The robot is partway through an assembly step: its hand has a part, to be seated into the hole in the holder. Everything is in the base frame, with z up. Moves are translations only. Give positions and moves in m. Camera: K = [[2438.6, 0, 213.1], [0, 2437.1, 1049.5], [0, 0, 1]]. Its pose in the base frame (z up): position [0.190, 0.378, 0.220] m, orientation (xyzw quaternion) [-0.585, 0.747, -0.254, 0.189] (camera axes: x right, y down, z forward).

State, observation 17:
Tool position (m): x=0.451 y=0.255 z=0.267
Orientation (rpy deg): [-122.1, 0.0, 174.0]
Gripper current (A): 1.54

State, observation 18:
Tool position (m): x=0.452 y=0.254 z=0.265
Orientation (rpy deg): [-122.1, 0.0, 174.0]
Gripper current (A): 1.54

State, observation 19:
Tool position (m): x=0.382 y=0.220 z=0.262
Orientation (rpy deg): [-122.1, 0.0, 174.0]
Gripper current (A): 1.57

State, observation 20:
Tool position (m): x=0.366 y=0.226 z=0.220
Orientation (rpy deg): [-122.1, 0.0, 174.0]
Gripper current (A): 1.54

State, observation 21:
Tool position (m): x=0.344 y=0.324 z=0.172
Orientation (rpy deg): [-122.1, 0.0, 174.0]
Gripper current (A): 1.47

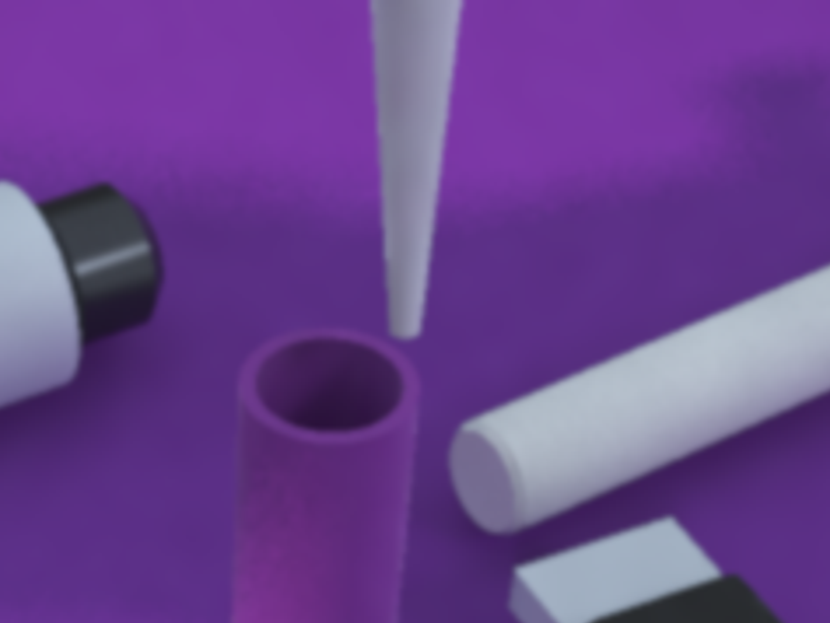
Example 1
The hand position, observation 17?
x=0.451 y=0.255 z=0.267
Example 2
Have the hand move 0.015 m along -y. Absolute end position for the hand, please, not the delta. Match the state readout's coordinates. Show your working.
Now at x=0.344 y=0.324 z=0.172
Move by x=0.000 y=-0.015 z=0.000
x: 0.344 + 0.000 = 0.344
y: 0.324 - 0.015 = 0.309
z: 0.172 + 0.000 = 0.172
Answer: x=0.344 y=0.309 z=0.172
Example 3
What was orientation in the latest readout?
[-122.1, 0.0, 174.0]
